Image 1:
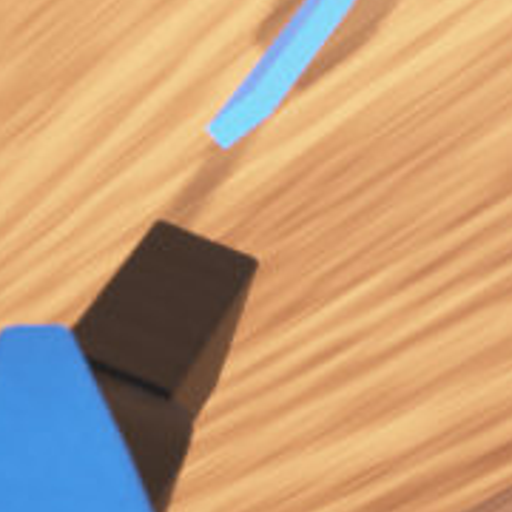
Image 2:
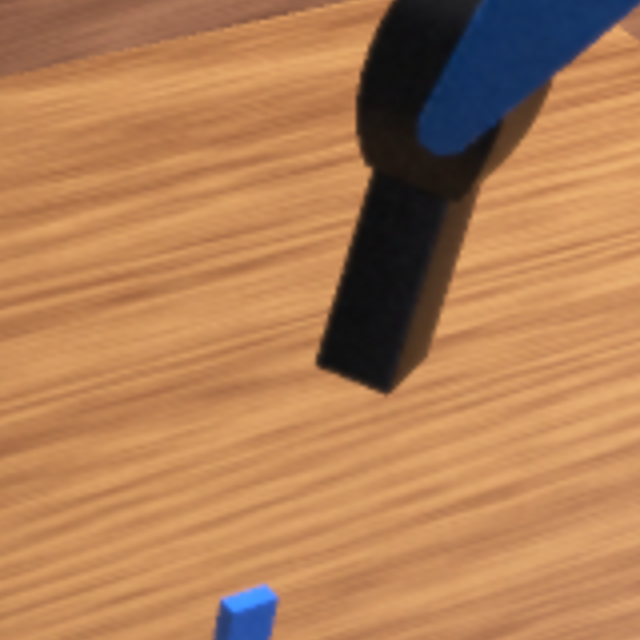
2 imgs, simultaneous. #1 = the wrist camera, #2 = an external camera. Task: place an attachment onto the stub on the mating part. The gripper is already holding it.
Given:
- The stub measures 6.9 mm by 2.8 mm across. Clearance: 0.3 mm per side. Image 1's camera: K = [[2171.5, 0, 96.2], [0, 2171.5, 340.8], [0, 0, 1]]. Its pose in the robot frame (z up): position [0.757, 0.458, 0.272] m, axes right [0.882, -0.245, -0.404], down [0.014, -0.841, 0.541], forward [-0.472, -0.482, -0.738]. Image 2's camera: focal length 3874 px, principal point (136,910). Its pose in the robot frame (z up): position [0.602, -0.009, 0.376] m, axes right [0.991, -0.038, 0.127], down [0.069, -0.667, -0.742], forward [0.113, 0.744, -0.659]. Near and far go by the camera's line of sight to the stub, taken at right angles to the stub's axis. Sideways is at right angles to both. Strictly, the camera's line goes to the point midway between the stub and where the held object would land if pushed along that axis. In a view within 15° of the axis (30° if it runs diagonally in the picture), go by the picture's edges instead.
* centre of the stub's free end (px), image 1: (237,121)
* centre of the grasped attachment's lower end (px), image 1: (186,304)
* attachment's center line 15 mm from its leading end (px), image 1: (132,382)
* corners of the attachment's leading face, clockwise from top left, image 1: (156,215), (261,258), (215,390), (114,348)
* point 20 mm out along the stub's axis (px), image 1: (161,221)
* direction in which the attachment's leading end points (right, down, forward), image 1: [0.32, -0.43, 0.84]
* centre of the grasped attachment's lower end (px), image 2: (370,362)
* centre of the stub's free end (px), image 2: (249,598)
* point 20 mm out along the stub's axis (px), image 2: (273,465)
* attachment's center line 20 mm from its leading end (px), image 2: (417,208)
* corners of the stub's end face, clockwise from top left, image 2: (220,599), (265,585), (278,597), (233,612)
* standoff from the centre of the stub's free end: 35.4 mm
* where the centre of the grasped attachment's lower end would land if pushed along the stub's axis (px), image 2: (322,602)
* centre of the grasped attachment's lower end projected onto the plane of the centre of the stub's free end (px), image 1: (321,114)

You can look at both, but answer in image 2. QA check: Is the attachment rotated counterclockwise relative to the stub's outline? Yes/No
Yes

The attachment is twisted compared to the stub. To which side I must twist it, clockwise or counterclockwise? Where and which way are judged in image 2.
Clockwise

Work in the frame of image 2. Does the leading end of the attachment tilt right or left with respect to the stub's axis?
left

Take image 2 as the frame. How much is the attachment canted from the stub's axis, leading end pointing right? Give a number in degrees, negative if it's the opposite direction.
-5

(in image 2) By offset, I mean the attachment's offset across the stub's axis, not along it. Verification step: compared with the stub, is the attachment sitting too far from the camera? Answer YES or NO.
YES

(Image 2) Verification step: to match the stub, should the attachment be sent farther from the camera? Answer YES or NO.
NO

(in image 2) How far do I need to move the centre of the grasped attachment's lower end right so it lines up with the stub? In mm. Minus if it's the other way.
-8.8

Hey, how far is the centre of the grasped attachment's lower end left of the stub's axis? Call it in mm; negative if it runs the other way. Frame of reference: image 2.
-8.8

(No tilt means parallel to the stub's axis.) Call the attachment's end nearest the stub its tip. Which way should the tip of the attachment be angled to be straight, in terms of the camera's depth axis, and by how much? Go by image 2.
Away from the camera, 8°

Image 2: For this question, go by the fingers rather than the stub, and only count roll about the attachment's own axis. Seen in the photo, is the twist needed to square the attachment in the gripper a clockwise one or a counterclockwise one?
It's a counterclockwise twist.

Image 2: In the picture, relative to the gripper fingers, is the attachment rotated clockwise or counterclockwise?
It's rotated clockwise.

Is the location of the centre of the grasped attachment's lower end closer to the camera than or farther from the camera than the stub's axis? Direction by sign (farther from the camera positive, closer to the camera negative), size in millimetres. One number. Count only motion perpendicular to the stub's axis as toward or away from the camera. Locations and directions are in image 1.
-6.6
